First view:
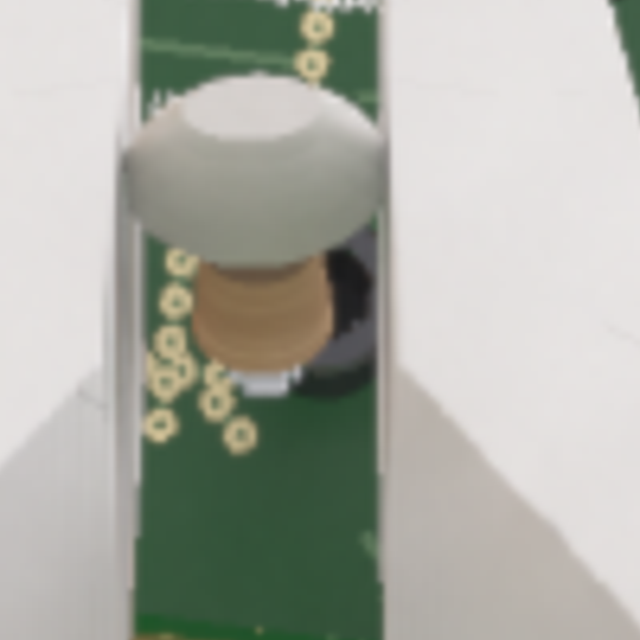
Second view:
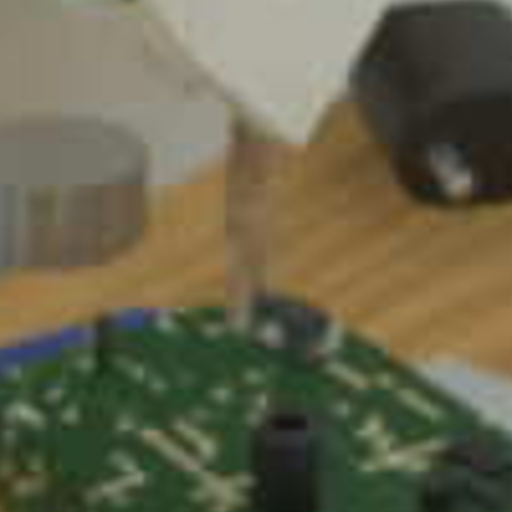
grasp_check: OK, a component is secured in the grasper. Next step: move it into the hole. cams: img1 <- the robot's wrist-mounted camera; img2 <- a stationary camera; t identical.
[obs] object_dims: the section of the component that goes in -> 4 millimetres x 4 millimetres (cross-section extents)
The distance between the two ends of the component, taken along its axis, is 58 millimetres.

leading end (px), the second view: (243, 326)
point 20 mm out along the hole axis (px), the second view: (295, 268)
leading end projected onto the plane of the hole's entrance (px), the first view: (266, 387)
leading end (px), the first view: (264, 354)
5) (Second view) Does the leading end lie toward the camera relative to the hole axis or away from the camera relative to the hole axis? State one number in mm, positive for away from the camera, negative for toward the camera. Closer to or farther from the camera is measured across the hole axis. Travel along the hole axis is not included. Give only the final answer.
-1.1
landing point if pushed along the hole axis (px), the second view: (239, 425)
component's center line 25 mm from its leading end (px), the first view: (260, 270)
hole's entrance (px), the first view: (325, 291)
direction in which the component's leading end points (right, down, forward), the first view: [0.00, 0.39, 0.92]
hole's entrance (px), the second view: (288, 422)
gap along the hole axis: 13.0 mm
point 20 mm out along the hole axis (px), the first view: (328, 228)
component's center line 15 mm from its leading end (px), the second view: (248, 207)
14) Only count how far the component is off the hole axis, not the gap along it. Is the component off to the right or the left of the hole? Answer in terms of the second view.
It's off to the left.
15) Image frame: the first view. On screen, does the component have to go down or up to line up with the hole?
Up
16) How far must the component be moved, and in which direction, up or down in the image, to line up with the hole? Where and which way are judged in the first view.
4.9 mm up
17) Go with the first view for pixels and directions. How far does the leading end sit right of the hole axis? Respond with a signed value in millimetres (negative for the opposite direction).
-3.1
